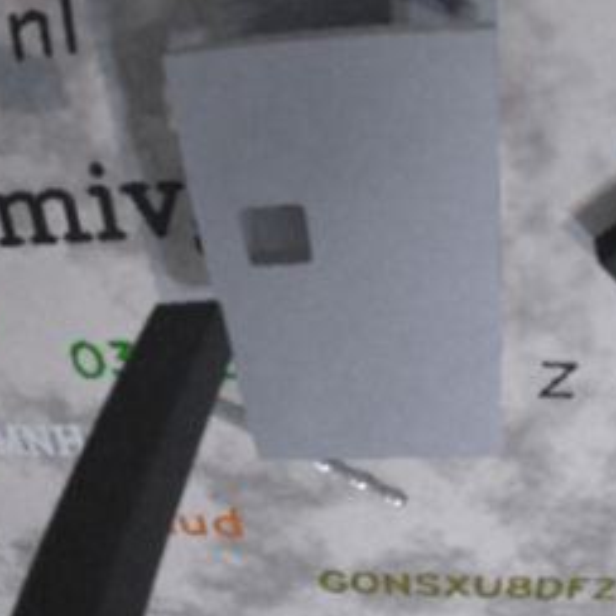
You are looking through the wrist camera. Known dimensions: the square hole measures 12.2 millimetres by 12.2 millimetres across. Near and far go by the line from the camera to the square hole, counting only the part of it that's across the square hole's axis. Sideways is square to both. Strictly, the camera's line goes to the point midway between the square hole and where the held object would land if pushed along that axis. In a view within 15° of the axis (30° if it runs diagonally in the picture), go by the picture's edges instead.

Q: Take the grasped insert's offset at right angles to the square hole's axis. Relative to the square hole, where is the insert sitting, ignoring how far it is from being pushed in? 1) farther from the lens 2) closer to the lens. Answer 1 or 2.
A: 1
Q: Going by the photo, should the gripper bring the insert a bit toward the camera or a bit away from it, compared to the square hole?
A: A bit toward the camera, 5.6 mm.
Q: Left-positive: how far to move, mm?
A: -6.1 mm
